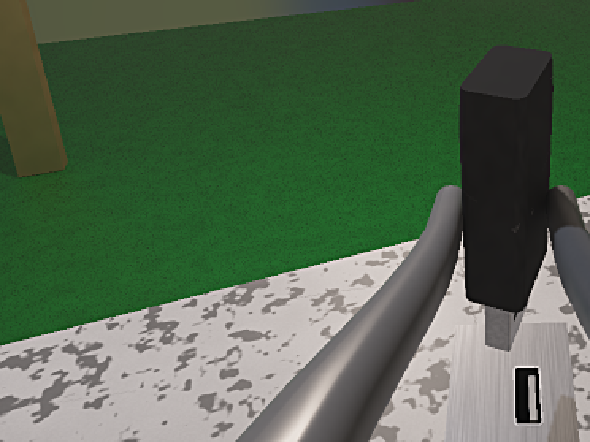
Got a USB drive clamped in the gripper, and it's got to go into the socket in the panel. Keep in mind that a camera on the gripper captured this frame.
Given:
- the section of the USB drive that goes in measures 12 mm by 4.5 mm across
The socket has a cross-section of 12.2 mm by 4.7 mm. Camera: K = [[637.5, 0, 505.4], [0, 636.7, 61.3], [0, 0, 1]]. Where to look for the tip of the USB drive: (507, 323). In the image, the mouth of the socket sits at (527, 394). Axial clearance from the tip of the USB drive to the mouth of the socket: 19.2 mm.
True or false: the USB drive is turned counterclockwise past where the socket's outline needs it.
False
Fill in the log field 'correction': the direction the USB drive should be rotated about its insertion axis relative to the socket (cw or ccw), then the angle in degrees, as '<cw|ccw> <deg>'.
ccw 18
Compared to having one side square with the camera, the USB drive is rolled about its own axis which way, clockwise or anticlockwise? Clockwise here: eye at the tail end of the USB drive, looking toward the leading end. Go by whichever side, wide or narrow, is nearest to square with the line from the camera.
clockwise
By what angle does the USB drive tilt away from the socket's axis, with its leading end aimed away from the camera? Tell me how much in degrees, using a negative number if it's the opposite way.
1
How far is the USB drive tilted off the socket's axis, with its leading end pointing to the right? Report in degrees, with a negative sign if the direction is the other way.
-2
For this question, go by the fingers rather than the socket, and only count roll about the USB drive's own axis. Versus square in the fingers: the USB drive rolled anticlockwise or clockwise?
clockwise
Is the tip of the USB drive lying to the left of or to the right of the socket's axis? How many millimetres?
3 mm left
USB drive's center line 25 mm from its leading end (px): (508, 213)
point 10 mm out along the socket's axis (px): (526, 357)
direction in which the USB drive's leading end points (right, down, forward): [0.00, 0.90, 0.44]
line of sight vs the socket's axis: 38°
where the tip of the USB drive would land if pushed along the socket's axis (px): (511, 396)
